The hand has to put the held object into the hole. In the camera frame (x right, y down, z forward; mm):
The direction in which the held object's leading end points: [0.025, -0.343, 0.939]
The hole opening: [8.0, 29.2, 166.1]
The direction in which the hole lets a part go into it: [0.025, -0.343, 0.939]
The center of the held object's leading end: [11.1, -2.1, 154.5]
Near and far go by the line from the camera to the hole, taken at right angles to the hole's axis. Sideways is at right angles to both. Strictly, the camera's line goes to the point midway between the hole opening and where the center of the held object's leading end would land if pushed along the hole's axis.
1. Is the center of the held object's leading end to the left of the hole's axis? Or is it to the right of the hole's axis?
Right
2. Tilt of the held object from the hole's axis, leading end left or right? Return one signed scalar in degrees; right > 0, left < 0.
0
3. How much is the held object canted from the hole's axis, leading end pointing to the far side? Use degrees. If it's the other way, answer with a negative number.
0
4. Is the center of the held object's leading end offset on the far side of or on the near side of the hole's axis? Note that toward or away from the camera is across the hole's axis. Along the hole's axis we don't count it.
Near side
